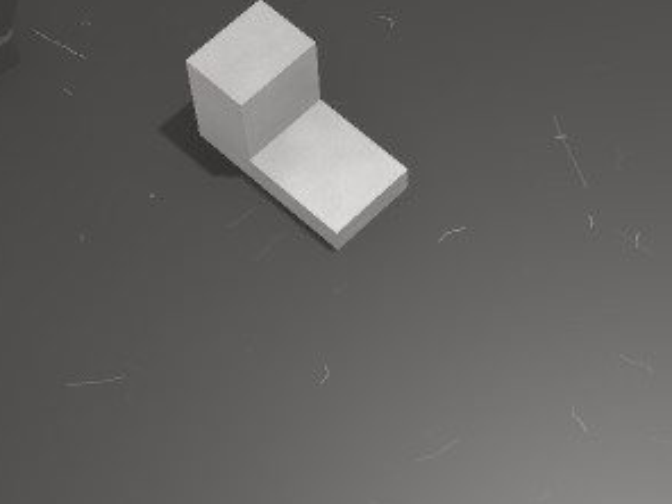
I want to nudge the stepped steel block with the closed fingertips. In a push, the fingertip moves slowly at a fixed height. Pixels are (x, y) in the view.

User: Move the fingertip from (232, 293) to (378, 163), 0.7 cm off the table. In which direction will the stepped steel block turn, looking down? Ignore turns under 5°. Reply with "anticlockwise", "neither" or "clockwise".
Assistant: anticlockwise
